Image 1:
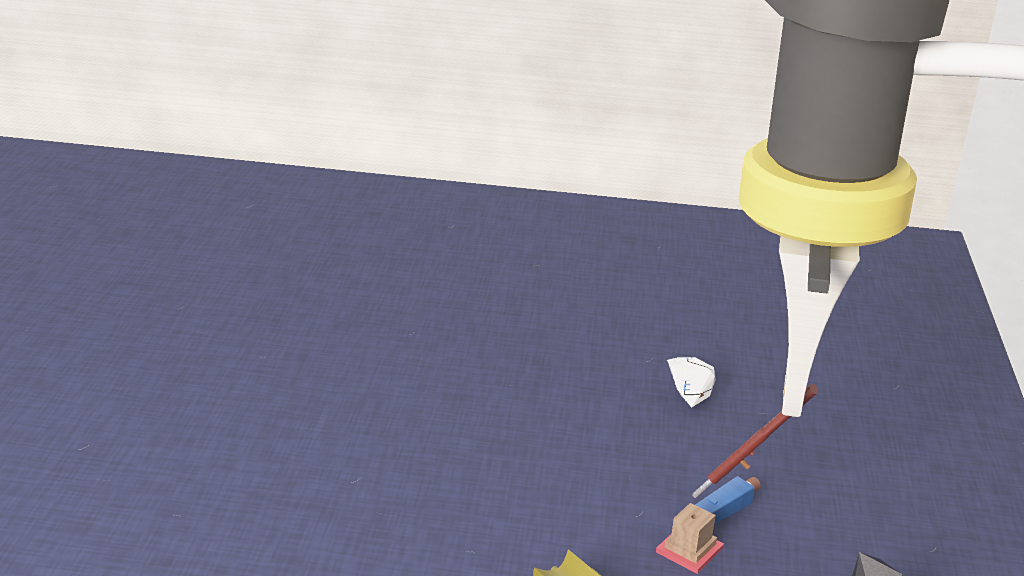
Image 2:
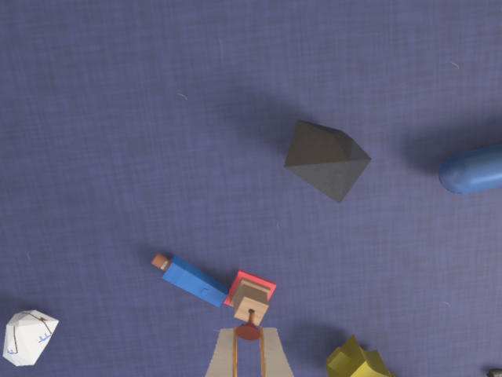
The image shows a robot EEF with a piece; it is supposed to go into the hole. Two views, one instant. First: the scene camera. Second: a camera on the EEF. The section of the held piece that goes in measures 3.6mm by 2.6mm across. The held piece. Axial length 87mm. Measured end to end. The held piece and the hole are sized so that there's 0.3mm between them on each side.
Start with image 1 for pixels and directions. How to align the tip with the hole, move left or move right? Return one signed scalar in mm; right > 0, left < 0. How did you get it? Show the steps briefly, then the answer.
Tip at [694, 495], hole at [694, 516]
Gap along the axis ≈ 12.3 mm
Pushed straight in, it lands at [691, 514]
Its miss has a component of 3.5 px left
Scale that way ≈ 1.99 px/mm
Offset = 3.5 / 1.99 = 1.8 mm
Final answer: 1.8
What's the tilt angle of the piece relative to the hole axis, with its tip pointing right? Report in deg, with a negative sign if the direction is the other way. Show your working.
Tip at [694, 495]
50 mm back along its center line: [761, 435]
If it were straight, that would be at [706, 414]
The difference has a component of 57.9 px right
At about 2.09 px/mm, that's 57.9 / 2.09 = 27.7 mm
Its tail end leans asin(27.7 / 50) = 34° that way, so its tip points left
Final answer: -34
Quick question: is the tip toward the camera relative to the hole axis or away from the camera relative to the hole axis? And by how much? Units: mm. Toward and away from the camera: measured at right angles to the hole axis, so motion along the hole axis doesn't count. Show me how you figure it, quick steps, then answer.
Image 1: tip at [694, 495], hole at [694, 516]
Image 2: tip at [250, 326], hole at [251, 311]
Let g be the gap along the axis, d the offset away from image 1's camera, and s the offset to the right in image 1
s ≈ -1.7 mm
In image 1 it looks 10.4 mm out along the axis: 0.78 g + 0.62 d = 10.4
In image 2 it looks -1.4 mm across the axis (right is positive): -1.0 d + 0.05 s = -1.4
Solving: g = 12.3 mm, d = 1.3 mm
Final answer: Away, 1.3 mm
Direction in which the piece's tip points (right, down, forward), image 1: [-0.59, 0.66, 0.47]
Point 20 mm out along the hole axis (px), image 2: [253, 332]
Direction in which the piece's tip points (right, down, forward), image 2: [0.01, 0.29, 0.96]
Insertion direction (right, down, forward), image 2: [-0.05, -0.29, 0.96]
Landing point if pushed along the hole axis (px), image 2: [249, 313]
